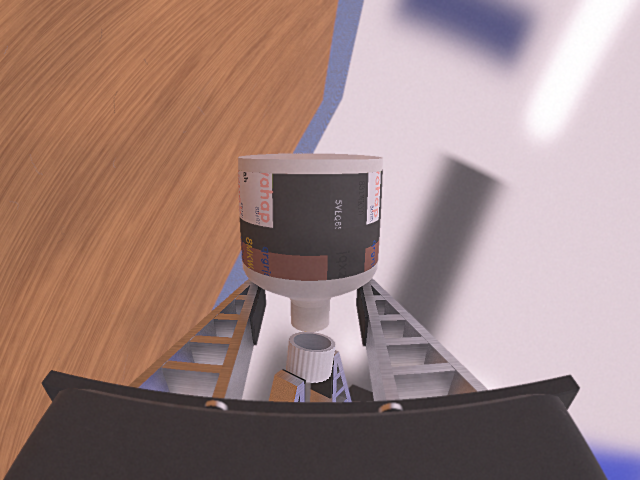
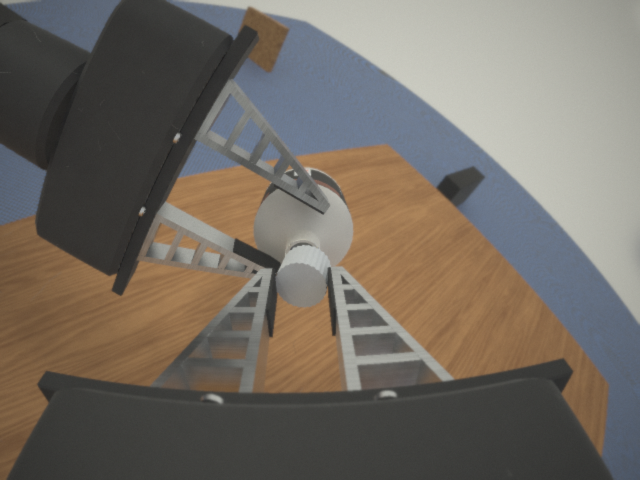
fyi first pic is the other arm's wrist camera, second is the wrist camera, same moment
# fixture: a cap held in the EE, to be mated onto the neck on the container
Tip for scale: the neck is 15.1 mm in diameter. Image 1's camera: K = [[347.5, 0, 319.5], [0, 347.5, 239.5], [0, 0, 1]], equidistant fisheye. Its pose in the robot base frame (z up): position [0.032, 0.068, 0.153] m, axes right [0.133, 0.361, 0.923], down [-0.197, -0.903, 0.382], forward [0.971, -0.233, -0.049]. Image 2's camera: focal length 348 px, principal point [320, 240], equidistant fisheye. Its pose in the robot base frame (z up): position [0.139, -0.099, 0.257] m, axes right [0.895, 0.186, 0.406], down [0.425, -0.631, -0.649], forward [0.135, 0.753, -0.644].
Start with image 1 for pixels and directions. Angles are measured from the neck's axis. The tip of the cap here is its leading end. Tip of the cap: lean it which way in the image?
Left

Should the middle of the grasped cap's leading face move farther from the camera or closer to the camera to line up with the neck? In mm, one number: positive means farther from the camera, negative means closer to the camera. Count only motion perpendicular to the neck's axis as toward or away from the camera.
-2

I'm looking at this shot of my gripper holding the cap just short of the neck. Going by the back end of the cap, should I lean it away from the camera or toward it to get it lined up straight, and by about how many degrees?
Away from the camera, 7°

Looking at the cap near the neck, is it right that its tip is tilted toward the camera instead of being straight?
No
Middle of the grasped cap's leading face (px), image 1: [312, 341]
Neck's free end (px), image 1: [310, 322]
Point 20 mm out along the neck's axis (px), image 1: [310, 363]
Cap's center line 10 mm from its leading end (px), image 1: [309, 362]
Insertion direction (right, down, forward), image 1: [0.01, -0.96, -0.28]
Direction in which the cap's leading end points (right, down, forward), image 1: [0.12, -0.98, -0.15]
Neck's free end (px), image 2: [302, 255]
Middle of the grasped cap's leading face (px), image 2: [307, 266]
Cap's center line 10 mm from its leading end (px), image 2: [302, 279]
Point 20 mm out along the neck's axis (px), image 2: [302, 279]
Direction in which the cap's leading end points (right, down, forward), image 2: [0.13, -0.41, 0.90]
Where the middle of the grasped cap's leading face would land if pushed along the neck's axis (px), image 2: [306, 256]
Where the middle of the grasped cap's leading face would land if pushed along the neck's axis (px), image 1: [312, 320]
